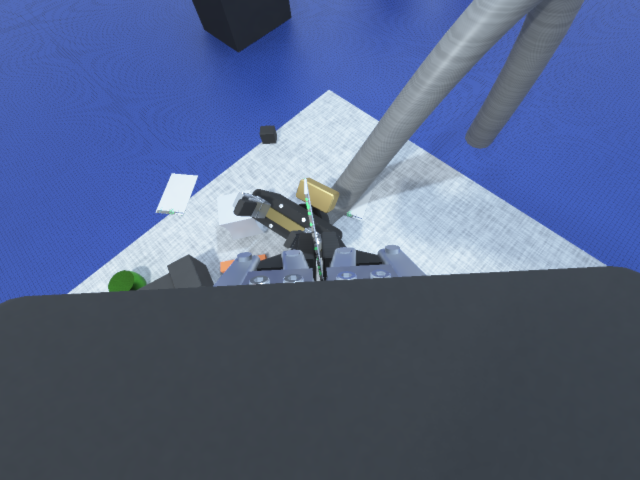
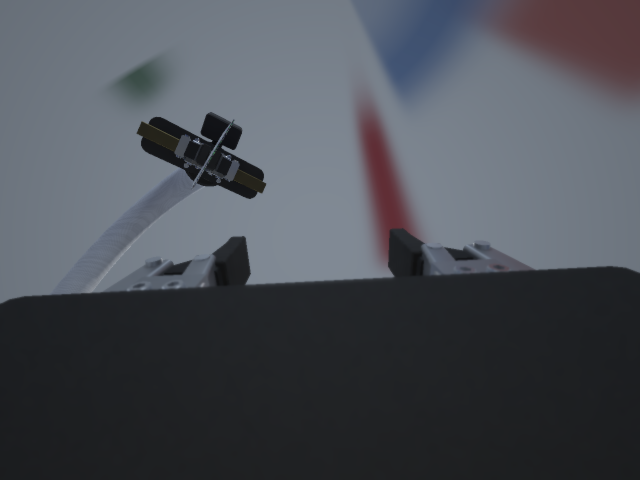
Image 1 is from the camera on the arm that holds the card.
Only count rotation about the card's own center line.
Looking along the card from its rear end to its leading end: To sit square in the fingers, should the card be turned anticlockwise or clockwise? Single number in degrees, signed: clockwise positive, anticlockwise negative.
7
